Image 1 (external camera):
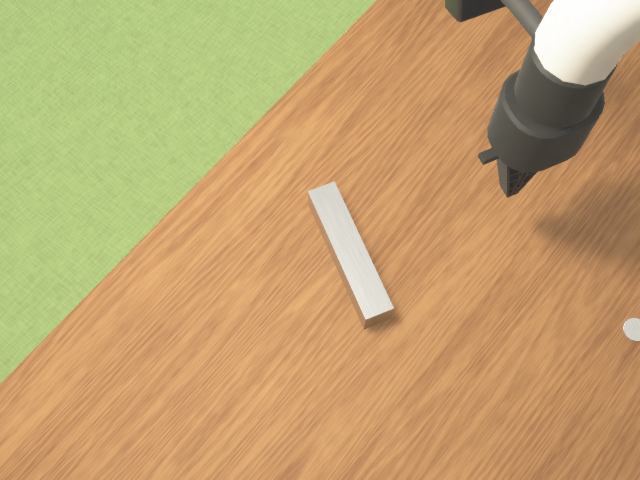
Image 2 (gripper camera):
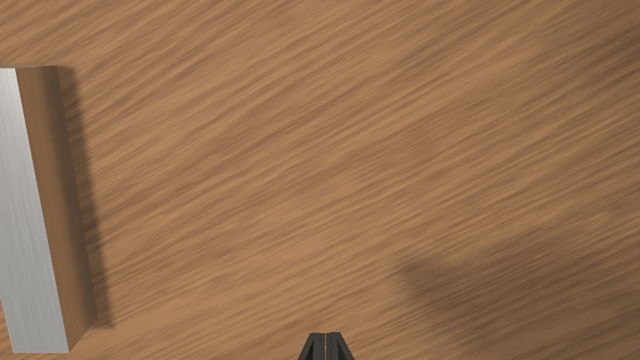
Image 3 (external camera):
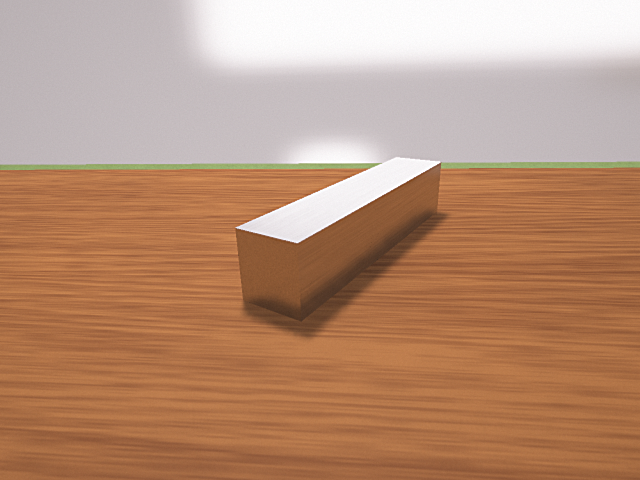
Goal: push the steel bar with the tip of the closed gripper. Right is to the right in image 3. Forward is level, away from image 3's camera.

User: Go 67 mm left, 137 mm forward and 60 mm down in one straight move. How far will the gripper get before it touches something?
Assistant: About 148 mm
